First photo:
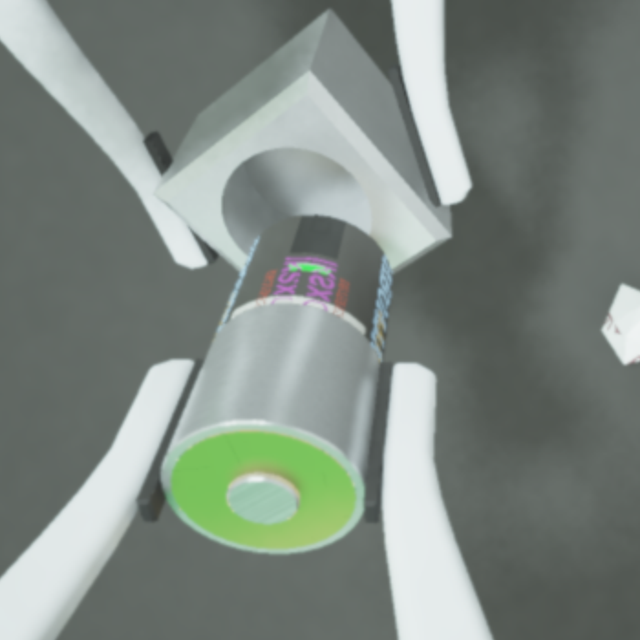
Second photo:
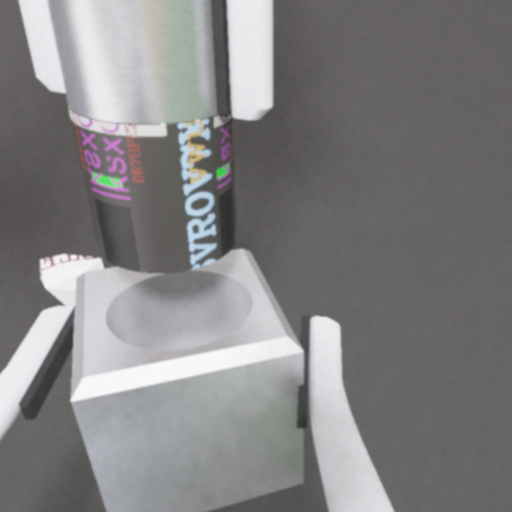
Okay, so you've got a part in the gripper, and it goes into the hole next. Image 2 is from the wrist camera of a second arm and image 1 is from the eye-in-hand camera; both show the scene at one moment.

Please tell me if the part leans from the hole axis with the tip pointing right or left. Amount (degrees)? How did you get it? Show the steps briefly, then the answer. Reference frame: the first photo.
Tip at x=321, y=276
50 mm back along its center line: x=264, y=494
If it were straight, that would be at x=280, y=495
The difference has a component of 15.3 px left
At about 7.96 px/mm, that's 15.3 / 7.96 = 1.9 mm
Its tail end leans asin(1.9 / 50) = 2° that way, so its tip points right
Answer: 2 degrees right
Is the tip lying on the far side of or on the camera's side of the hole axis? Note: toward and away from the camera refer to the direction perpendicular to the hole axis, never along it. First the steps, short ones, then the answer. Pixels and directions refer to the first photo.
The first photo: tip at x=321, y=276, hole at x=297, y=216
The second photo: tip at x=169, y=240, hole at x=181, y=306
Let g be the gap along the axis, d the offset away from the first photo's camera, and s the offset to the right in the first photo
s ≈ 6.5 mm
In the first photo it looks 9.3 mm out along the axis: 0.52 g + 0.85 d - 0.04 s = 9.3
In the second photo it looks 13.0 mm out along the axis: 0.84 g + 0.35 d + 0.41 s = 13.0
Solving: g = 10.2 mm, d = 5.0 mm
Answer: far side
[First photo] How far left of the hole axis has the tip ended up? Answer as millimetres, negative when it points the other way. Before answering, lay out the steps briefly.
Tip at x=321, y=276, hole at x=297, y=216
Gap along the axis ≈ 10.2 mm
Pushed straight in, it lands at x=326, y=246
Its miss has a component of 35.2 px right
Scale that way ≈ 5.46 px/mm
Offset = 35.2 / 5.46 = 6.4 mm
Answer: -6.4
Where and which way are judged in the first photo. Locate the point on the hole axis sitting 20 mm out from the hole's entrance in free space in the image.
x=281, y=277
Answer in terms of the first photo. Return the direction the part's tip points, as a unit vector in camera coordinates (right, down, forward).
[-0.02, -0.62, 0.78]
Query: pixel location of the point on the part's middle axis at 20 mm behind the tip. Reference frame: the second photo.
x=156, y=137
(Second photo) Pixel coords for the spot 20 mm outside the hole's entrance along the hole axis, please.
x=166, y=209
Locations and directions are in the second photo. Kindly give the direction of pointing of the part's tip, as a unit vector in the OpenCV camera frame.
[-0.06, 0.83, 0.55]
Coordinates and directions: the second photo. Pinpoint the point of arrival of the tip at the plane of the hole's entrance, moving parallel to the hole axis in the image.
x=176, y=285
